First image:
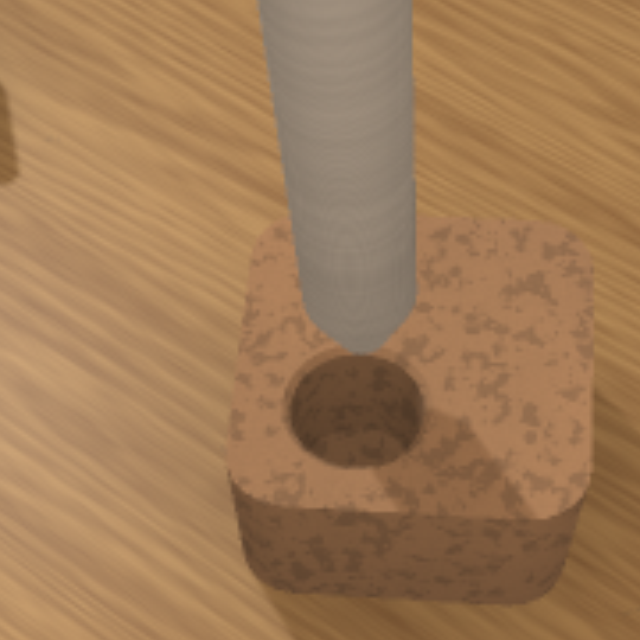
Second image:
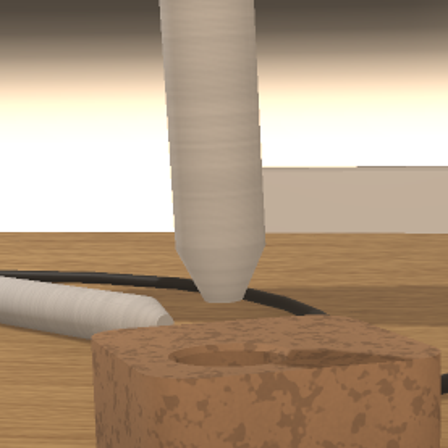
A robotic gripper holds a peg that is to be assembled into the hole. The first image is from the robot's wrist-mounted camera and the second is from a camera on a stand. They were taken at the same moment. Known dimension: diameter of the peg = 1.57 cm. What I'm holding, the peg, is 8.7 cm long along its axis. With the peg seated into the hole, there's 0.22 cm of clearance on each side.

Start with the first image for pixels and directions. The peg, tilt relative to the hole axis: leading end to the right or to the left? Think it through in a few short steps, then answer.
Leading end at (363, 334)
50 mm back along its center line: (338, 45)
If it were straight, that would be at (360, 30)
The difference has a component of 22.3 px to the left
At about 9.44 px/mm, that's 22.3 / 9.44 = 2.4 mm
Its top leans asin(2.4 / 50) = 3° that way, so its leading end points to the right
=> Right

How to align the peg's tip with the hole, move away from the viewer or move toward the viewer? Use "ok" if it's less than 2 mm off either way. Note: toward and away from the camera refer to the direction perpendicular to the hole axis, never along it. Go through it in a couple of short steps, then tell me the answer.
The first image: leading end at (363, 334), hole at (356, 405)
The second image: leading end at (223, 299), hole at (232, 354)
Let g be the gap along the axis, d the offset away from the first image's camera, and s the offset to the right in the first image
s ≈ 1.0 mm
In the first image it looks 9.8 mm out along the axis: 0.58 g + 0.82 d = 9.8
In the second image it looks 9.7 mm out along the axis: 0.98 g + 0.17 d + 0.07 s = 9.7
Solving: g = 8.8 mm, d = 5.7 mm
=> Toward

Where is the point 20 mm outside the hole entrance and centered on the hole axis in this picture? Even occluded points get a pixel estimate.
(355, 316)

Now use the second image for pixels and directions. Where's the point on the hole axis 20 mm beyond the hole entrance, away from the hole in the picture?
(229, 238)

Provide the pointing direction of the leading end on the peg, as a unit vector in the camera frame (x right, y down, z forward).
[0.05, 0.97, 0.25]

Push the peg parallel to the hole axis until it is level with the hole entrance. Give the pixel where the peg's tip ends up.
(225, 348)

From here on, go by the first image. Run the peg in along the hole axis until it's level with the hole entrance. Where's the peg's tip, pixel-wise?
(363, 373)

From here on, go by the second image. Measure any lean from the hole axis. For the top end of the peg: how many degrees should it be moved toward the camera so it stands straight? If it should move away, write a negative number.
-3°
